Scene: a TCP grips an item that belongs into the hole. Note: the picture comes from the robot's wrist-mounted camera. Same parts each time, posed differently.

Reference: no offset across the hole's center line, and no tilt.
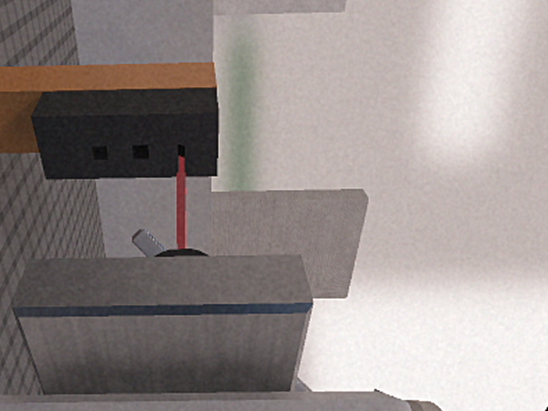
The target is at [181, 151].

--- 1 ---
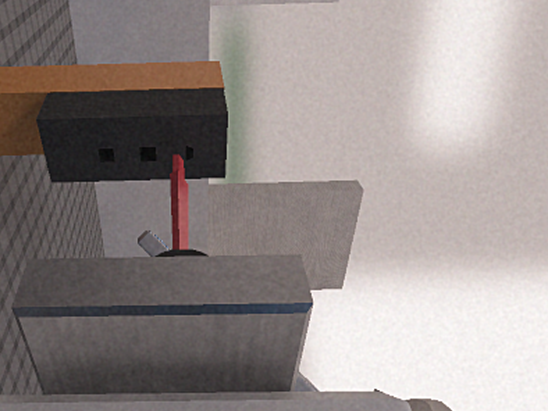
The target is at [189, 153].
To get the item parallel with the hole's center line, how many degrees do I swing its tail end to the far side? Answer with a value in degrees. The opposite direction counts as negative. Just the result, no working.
0

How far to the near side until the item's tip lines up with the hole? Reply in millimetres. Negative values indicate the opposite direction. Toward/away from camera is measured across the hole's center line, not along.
-1

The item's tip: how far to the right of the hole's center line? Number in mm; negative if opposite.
-4

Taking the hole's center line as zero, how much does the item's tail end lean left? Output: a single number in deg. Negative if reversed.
0
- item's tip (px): [178, 159]
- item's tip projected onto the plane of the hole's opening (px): [178, 152]

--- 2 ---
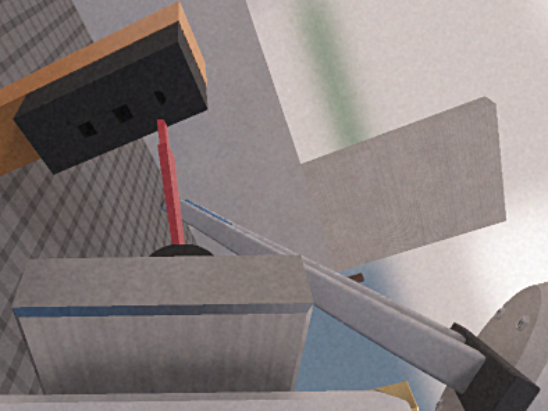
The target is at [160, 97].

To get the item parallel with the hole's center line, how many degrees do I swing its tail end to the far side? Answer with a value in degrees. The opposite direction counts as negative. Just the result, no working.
-14

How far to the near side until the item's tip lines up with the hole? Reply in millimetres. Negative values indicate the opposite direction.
2

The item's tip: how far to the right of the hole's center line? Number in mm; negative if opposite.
1

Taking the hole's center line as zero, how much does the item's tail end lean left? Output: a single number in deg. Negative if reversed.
-8
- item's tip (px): [162, 123]
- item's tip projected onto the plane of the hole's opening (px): [163, 103]

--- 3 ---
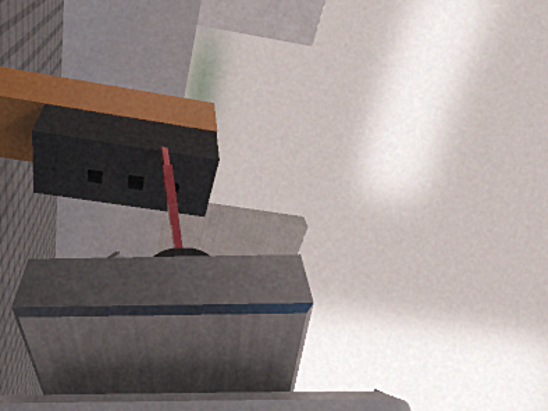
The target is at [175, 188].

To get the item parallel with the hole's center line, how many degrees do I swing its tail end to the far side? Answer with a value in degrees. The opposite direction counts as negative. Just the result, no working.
-4

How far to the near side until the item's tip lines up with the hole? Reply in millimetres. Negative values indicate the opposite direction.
-15

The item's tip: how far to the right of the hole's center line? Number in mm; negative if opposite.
-4

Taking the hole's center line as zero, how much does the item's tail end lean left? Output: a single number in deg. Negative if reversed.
-6
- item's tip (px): [164, 152]
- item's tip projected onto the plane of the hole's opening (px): [164, 149]

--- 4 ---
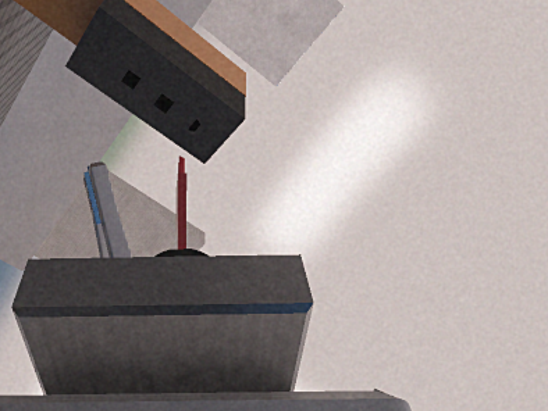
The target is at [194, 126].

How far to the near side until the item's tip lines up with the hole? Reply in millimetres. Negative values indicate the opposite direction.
1

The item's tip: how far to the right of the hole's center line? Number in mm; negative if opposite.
-3

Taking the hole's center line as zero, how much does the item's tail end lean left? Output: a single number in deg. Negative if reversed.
-5
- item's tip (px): [181, 161]
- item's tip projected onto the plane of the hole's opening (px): [187, 127]

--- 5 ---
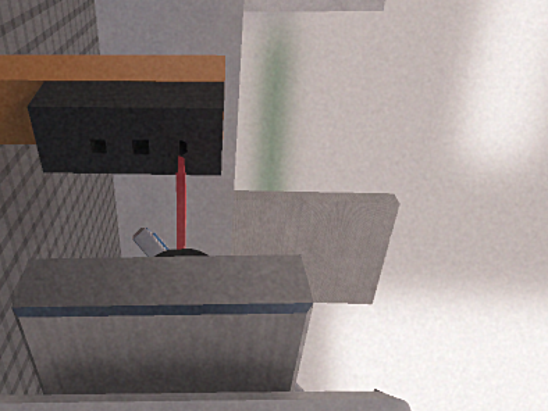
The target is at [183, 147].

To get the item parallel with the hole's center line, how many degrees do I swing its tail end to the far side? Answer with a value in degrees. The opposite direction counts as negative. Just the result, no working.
1

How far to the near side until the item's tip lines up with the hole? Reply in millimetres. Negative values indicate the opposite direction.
5

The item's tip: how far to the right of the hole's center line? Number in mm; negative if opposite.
0

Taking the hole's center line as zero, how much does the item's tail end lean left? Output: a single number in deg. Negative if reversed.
-4
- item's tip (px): [181, 162]
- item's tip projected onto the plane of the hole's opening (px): [181, 161]

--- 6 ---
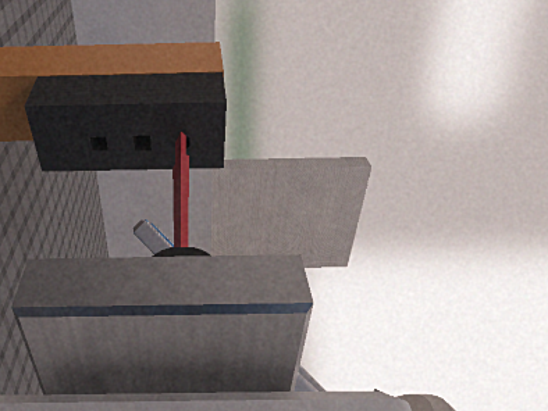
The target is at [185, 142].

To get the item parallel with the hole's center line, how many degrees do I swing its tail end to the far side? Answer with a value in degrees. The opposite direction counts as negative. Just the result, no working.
-5

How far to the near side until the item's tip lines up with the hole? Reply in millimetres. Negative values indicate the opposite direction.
-2

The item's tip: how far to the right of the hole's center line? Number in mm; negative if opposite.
-2

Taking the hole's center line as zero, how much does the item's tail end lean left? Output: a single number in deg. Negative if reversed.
0
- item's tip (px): [180, 138]
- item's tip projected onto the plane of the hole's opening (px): [180, 137]

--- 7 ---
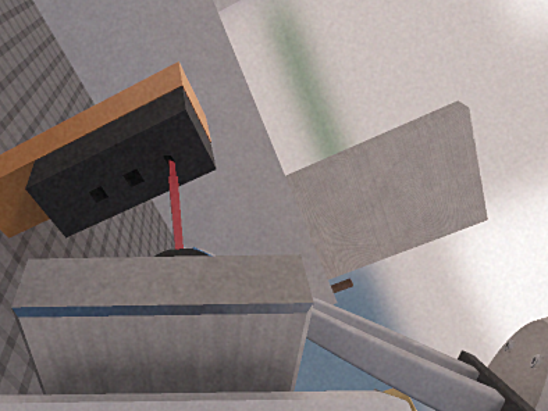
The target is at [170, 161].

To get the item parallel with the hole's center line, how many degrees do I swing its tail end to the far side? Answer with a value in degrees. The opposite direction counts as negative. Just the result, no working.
0

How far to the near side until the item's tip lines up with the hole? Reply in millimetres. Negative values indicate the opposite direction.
1

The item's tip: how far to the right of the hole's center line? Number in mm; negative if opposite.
0

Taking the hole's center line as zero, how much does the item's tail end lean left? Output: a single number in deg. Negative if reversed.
0
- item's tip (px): [171, 166]
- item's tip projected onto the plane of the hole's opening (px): [171, 163]
